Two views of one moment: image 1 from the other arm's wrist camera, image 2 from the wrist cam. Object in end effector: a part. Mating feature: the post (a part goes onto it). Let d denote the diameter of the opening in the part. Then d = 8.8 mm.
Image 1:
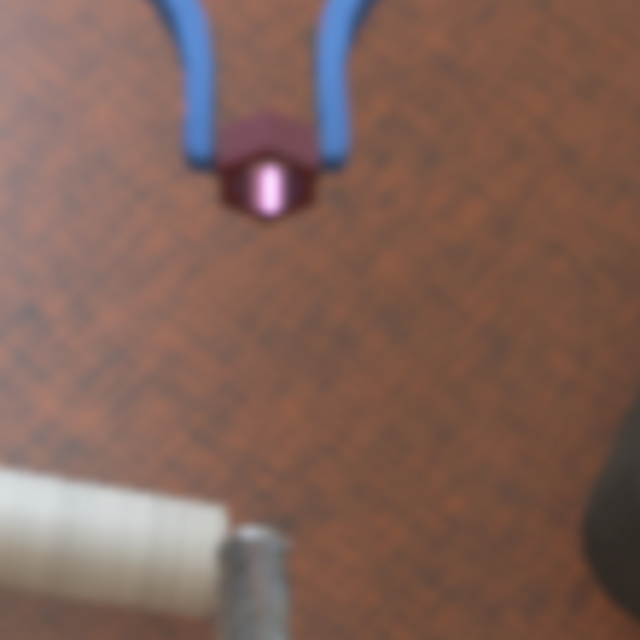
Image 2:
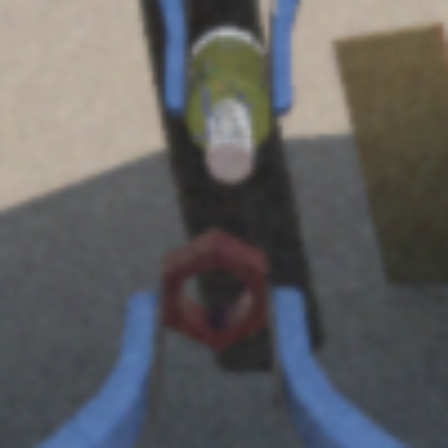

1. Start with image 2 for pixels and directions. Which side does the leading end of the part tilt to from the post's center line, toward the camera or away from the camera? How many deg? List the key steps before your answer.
Leading end at (215, 278)
10 mm back along its center line: (214, 311)
If it were straight, that would be at (215, 313)
The difference has a component of 2.4 px toward the camera
At about 6.99 px/mm, that's 2.4 / 6.99 = 0.3 mm
Its back end leans asin(0.3 / 10) = 2° that way, so its leading end points away from the camera
Final answer: 2° away
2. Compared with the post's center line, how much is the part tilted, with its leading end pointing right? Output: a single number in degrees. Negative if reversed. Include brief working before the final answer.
Leading end at (215, 278)
10 mm back along its center line: (214, 311)
If it were straight, that would be at (215, 313)
The difference has a component of 1.1 px left
At about 8.23 px/mm, that's 1.1 / 8.23 = 0.1 mm
Its back end leans asin(0.1 / 10) = 1° that way, so its leading end points right
Final answer: +1
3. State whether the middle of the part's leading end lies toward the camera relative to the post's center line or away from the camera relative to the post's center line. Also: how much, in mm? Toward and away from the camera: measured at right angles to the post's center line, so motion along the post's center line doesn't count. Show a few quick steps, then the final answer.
Image 2: leading end at (215, 278), post at (230, 161)
Image 1: leading end at (267, 187), post at (252, 547)
Let g be the gap along the axis, d the offset away from image 2's camera, and s the offset to the right in image 2
s ≈ -2.4 mm
In image 2 it looks 15.5 mm out along the axis: 0.36 g + 0.93 d + 0.01 s = 15.5
In image 1 it looks 45.2 mm out along the axis: 0.85 g - 0.53 d = 45.2
Solving: g = 51.2 mm, d = -3.1 mm
Final answer: 3.1 mm toward
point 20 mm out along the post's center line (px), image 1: (250, 400)
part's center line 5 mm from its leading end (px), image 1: (267, 158)
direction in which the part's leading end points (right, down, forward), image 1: [0.01, 0.65, -0.76]
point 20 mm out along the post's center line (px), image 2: (231, 207)
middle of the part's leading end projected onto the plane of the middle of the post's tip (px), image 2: (215, 145)
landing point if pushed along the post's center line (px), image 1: (275, 532)
